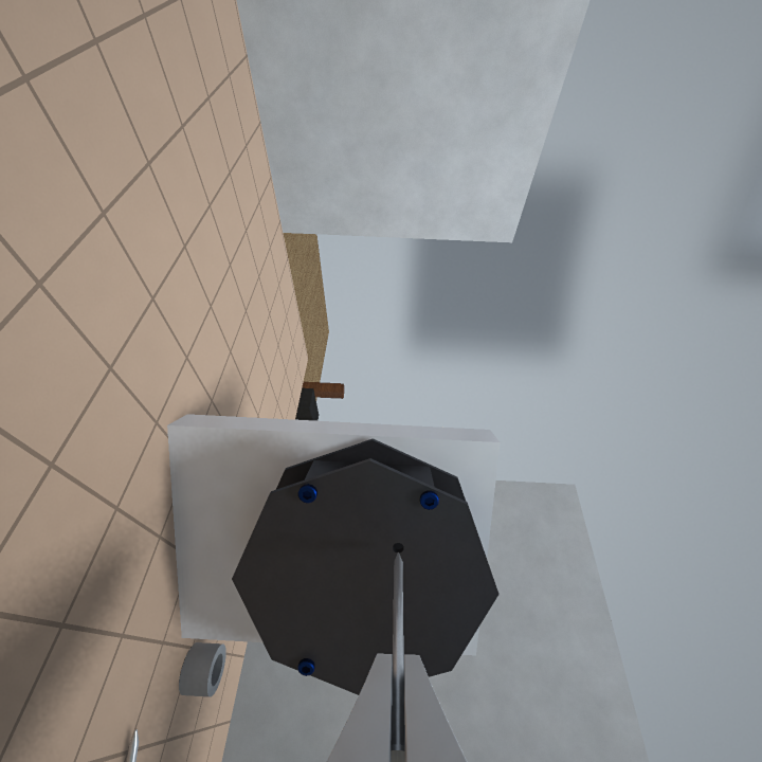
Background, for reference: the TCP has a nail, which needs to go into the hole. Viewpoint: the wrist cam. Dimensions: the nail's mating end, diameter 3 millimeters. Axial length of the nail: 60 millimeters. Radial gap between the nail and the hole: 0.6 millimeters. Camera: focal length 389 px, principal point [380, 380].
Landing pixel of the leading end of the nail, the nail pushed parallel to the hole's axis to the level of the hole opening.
[398, 546]
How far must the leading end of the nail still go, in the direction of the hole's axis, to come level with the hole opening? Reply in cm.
0.40 cm
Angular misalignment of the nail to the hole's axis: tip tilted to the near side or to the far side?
near side
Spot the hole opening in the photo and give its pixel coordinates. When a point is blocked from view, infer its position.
[398, 547]
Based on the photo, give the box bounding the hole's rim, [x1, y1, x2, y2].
[392, 542, 403, 553]
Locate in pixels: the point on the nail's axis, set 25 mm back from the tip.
[398, 614]
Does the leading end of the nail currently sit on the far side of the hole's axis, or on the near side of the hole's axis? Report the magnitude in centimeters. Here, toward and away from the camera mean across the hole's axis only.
near side, 0.08 cm
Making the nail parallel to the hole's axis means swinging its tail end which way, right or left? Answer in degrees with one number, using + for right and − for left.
1
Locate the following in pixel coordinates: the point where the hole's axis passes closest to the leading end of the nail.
[398, 554]
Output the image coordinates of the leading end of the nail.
[398, 552]
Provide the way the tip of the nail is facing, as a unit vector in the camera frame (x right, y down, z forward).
[0.04, -0.32, 0.95]
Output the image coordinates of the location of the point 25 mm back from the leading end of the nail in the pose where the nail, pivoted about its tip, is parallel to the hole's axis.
[399, 606]
